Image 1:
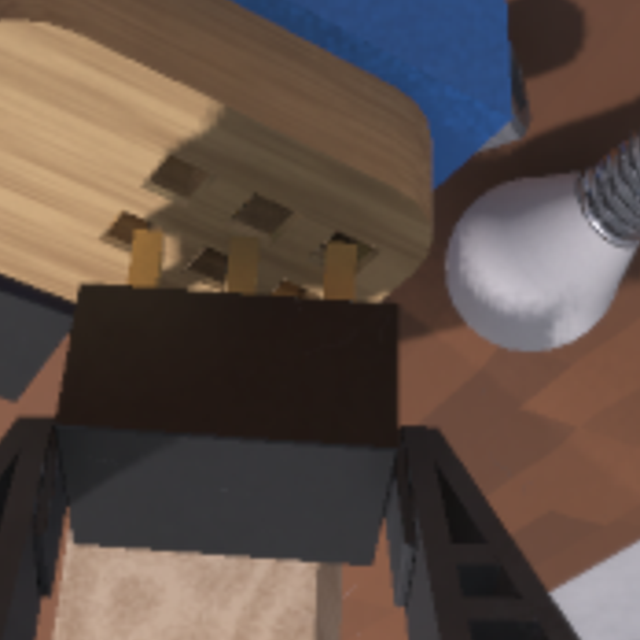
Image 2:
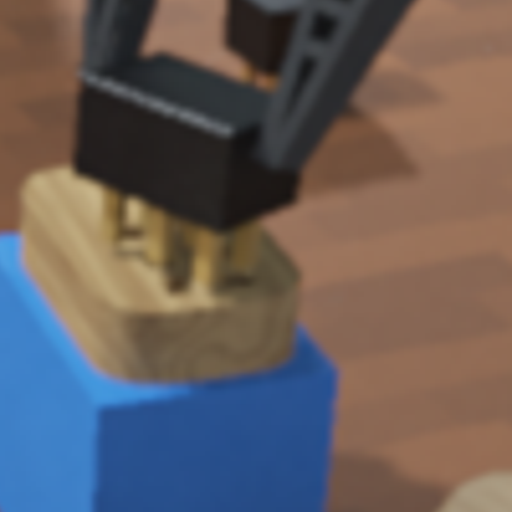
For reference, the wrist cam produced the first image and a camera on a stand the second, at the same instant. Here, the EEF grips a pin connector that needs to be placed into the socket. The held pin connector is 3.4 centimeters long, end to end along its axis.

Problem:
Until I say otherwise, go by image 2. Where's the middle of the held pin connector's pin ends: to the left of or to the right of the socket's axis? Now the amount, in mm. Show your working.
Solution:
Leading end at (177, 252), socket at (186, 254)
Gap along the axis ≈ 2.2 mm
Pushed straight in, it lands at (177, 262)
Its miss has a component of 9.1 px left
Scale that way ≈ 5.04 px/mm
Offset = 9.1 / 5.04 = 1.8 mm
Final answer: 1.8 mm left
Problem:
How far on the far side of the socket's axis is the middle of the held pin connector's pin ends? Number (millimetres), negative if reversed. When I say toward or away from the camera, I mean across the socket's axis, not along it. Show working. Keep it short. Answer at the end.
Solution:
Image 2: leading end at (177, 252), socket at (186, 254)
Image 1: leading end at (243, 279), socket at (238, 245)
Let g be the gap along the axis, d the offset away from image 2's camera, and s the offset to the right in image 2
s ≈ -1.8 mm
In image 2 it looks 0.2 mm out along the axis: 0.89 g + 0.46 d = 0.2
In image 1 it looks 4.2 mm out along the axis: 0.77 g - 0.49 d - 0.4 s = 4.2
Solving: g = 2.1 mm, d = -3.7 mm
Final answer: -3.7
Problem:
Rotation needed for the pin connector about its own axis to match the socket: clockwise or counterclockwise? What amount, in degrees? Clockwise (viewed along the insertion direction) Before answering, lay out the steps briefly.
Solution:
Across its leading end, its midline runs from (124, 230) to (232, 275)
Matched to the socket, that would run from (152, 224) to (203, 281)
So it's rolled about 30° counterclockwise
Final answer: 30° clockwise
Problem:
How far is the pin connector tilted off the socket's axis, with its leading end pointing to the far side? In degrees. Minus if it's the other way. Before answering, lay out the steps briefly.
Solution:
If it were straight, the pin connector would be seen about 63° from end-on
It's seen about 67° from end-on
Its tail end leans 67 - 63 = 4° to the far side, so its leading end points to the near side
Final answer: -4
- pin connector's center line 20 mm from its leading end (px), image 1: (232, 403)
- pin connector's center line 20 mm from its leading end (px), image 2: (188, 157)
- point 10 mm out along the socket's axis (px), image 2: (189, 209)
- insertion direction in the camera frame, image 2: [-0.07, 0.84, 0.54]
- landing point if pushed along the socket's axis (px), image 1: (244, 266)
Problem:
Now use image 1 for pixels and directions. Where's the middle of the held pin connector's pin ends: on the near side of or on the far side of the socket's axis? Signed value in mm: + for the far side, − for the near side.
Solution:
4.1
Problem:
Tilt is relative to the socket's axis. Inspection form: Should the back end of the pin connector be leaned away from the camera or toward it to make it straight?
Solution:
The back end should be leaned 4° away from the camera.
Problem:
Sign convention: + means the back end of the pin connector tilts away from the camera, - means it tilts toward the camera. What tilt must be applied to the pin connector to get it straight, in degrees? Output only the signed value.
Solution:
+4
